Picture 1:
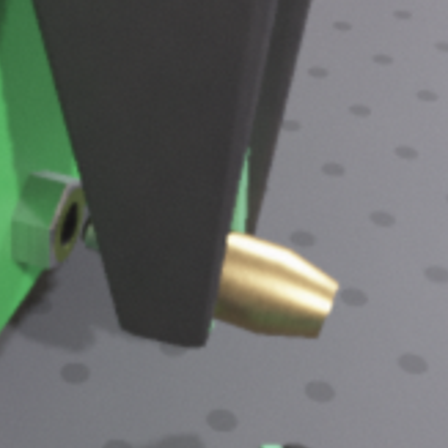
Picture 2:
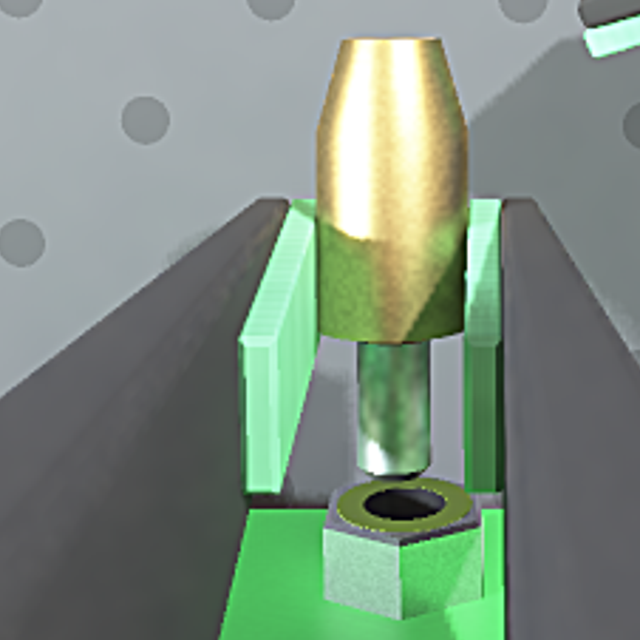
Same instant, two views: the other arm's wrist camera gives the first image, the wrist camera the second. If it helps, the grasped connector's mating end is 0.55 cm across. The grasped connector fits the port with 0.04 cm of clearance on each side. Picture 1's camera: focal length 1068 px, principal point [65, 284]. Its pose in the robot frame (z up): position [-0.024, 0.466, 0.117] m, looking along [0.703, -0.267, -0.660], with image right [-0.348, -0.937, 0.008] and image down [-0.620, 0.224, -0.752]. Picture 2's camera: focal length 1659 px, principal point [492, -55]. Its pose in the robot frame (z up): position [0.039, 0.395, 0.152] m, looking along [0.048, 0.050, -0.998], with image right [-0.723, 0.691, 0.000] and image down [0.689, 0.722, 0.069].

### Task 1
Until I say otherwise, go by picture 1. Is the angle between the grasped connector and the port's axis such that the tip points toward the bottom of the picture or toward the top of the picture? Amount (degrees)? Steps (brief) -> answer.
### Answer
Tip at [87, 226]
30 mm back along its center line: [308, 303]
If it were straight, that would be at [312, 286]
The difference has a component of 18.0 px toward the bottom of the picture
At about 8.03 px/mm, that's 18.0 / 8.03 = 2.2 mm
Its rear end leans asin(2.2 / 30) = 4° that way, so its tip points toward the top of the picture
Answer: 4 degrees up
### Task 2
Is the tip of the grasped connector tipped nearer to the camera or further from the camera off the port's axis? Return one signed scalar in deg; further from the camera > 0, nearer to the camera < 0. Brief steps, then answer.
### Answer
If it were straight, the grasped connector would be seen about 73° from end-on
It's seen about 78° from end-on
Its rear end leans 78 - 73 = 5° further from the camera, so its tip points nearer to the camera
Answer: -5
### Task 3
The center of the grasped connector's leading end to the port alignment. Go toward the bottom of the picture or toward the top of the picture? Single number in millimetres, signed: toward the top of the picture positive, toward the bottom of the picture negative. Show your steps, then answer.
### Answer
Tip at [87, 226], port at [69, 225]
Gap along the axis ≈ 2.2 mm
Pushed straight in, it lands at [71, 222]
Its miss has a component of 2.9 px toward the top of the picture
Scale that way ≈ 7.58 px/mm
Offset = 2.9 / 7.58 = 0.4 mm
Answer: -0.4
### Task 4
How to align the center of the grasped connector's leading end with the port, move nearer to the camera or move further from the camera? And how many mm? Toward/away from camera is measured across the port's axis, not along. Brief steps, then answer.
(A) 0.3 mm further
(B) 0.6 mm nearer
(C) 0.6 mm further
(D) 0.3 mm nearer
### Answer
Picture 1: tip at [87, 226], port at [69, 225]
Picture 2: tip at [394, 474], port at [404, 503]
Let g be the gap along the axis, d the offset away from picture 1's camera, and s the offset downward in picture 1
s ≈ -0.4 mm
In picture 1 it looks 2.3 mm out along the axis: 0.95 g + 0.3 d = 2.3
In picture 2 it looks -0.7 mm across the axis (right is positive): -0.73 d + 0.69 s = -0.7
Solving: g = 2.2 mm, d = 0.6 mm
Answer: B
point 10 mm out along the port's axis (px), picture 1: [141, 244]
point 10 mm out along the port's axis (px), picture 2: [403, 372]
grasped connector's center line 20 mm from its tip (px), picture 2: [392, 206]
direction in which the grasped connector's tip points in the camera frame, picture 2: [0.01, 1.00, -0.03]
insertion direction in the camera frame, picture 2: [0.00, 1.00, 0.07]
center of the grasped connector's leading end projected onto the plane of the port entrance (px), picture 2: [395, 503]
